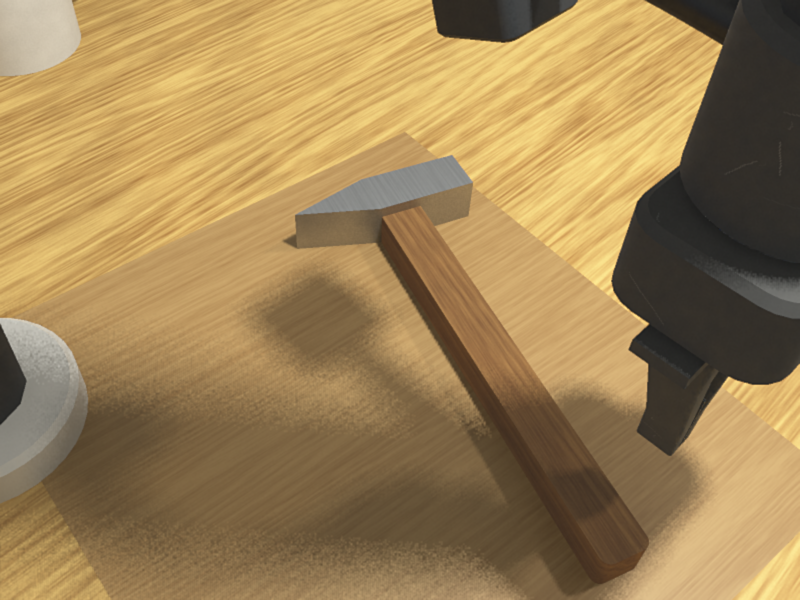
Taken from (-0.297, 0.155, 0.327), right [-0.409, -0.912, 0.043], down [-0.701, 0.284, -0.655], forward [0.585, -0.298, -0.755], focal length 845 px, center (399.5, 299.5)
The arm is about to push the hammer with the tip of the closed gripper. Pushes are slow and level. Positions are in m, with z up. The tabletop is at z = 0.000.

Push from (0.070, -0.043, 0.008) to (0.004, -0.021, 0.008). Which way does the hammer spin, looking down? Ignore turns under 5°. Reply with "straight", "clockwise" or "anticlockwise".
clockwise
